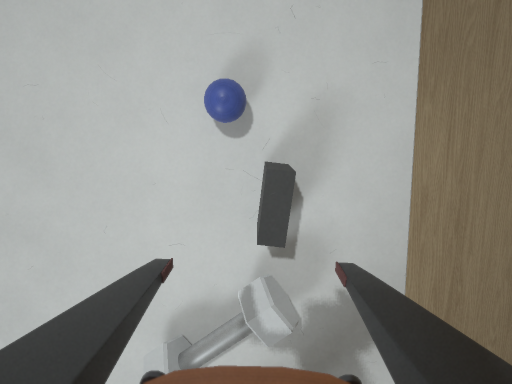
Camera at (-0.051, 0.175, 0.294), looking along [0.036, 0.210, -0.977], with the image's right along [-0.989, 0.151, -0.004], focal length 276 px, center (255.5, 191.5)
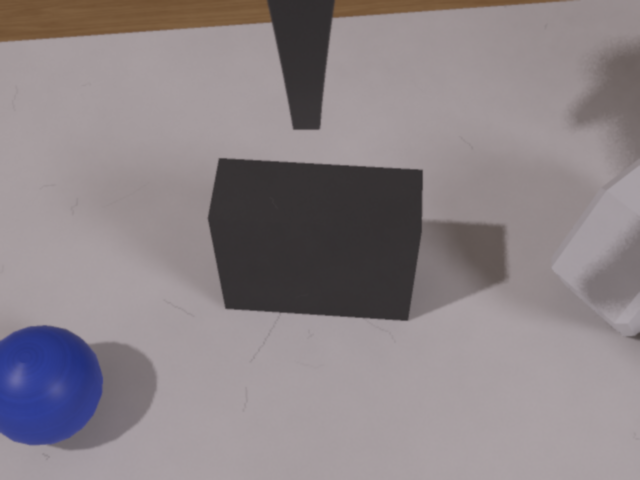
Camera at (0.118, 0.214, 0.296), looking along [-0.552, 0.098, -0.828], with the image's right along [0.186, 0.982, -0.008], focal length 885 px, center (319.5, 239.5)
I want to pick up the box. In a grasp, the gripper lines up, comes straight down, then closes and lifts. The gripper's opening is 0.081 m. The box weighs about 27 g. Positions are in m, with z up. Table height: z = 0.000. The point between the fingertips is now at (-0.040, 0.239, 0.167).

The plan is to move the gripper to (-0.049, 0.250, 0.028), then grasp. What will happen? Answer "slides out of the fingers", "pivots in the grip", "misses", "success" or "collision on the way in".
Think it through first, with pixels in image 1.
Open fingertips: (225, 207) and (306, 208)
Their height above the table: 0.028 m
Way in: clear.
The fingers overlap it by 0.032 m from their tips.
Width at the pads: 0.025 m
Once gripped, the pads press on it about 10° from head-on.
Weight: about 27 g
Center of mass: (274, 201), 0.008 m horizontally from the middle of where it's gripped
The pads can hold that.
Answer: success

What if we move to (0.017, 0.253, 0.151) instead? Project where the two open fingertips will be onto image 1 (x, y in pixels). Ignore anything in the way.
(91, 284) and (231, 287)
